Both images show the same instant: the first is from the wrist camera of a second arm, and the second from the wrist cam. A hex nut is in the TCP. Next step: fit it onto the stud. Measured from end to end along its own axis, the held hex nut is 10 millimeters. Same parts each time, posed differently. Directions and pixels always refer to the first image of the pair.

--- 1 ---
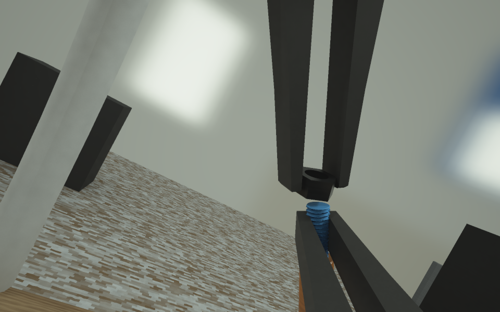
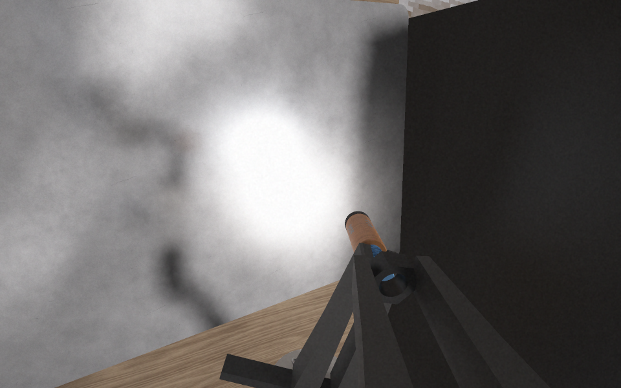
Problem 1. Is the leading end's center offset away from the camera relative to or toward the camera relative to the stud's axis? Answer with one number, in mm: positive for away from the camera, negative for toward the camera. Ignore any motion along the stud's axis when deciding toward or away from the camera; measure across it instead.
5.9
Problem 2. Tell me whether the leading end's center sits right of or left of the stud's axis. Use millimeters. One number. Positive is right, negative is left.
-3.4

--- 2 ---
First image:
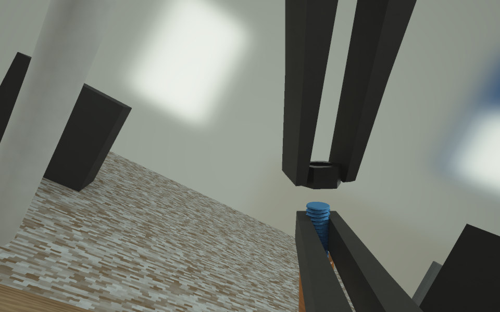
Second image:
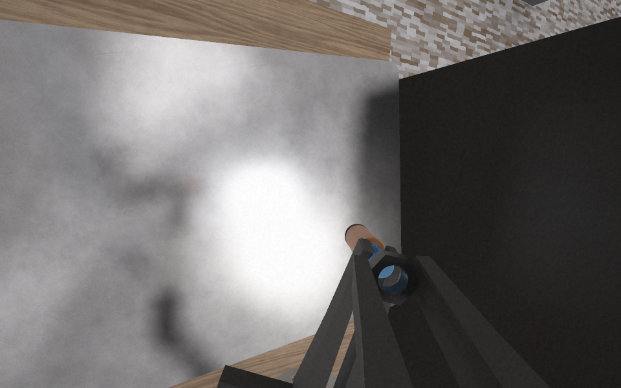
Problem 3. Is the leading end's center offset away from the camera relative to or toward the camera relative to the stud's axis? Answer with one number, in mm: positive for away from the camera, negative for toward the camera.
0.0
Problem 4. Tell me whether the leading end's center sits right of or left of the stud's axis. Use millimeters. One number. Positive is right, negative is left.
0.0

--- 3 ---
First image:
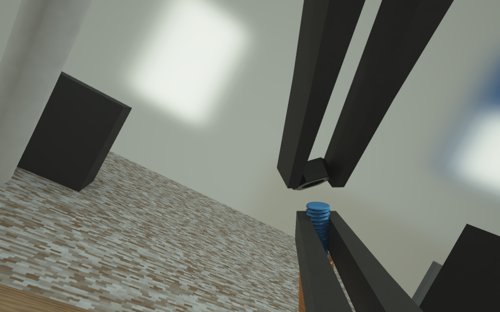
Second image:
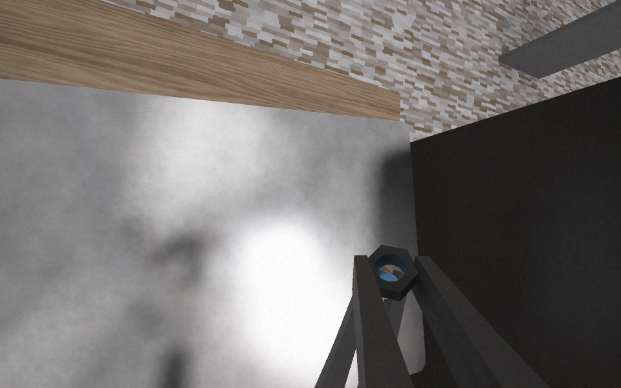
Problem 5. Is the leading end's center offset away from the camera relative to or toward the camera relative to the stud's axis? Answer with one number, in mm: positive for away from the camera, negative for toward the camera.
4.0
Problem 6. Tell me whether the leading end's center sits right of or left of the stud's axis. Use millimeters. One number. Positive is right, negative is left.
-2.7

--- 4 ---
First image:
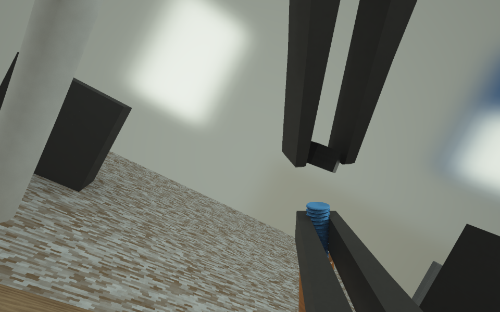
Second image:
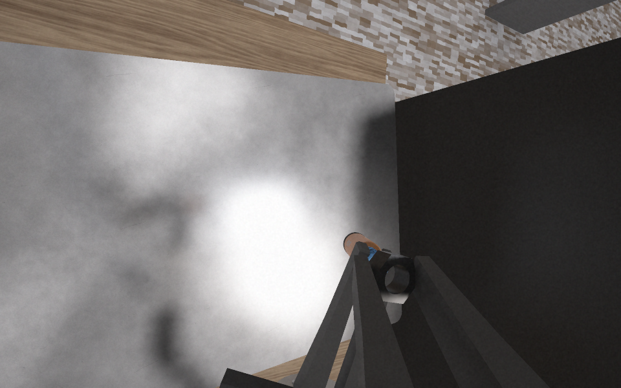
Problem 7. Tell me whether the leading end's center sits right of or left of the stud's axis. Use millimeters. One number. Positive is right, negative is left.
-2.1
